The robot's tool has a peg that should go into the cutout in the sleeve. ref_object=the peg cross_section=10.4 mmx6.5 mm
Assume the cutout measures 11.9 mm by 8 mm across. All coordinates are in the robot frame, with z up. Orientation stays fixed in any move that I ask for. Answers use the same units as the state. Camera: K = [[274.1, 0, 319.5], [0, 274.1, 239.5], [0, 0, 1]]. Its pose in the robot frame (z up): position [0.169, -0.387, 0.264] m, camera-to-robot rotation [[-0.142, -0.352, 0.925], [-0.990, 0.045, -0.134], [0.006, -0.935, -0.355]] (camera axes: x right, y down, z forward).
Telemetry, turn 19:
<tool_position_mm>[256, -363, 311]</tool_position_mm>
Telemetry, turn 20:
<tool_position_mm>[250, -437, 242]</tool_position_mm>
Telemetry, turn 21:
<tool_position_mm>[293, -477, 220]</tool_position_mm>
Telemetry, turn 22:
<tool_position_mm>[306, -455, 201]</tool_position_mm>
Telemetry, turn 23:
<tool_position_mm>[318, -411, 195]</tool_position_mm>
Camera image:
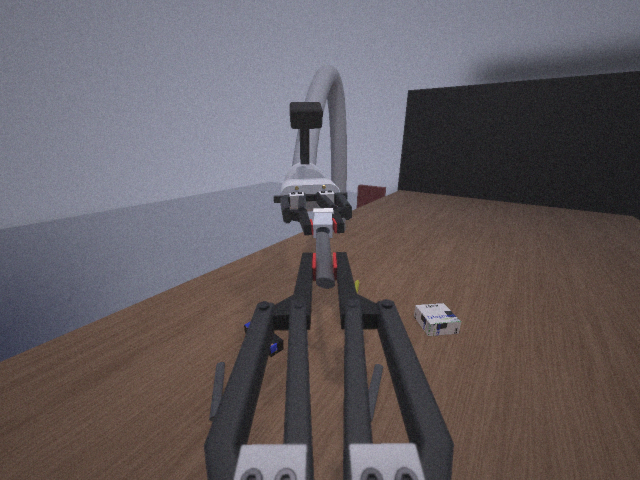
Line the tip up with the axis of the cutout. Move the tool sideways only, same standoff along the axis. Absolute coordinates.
[318, -411, 192]
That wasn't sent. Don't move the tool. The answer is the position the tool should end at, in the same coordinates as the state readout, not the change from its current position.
[318, -411, 195]
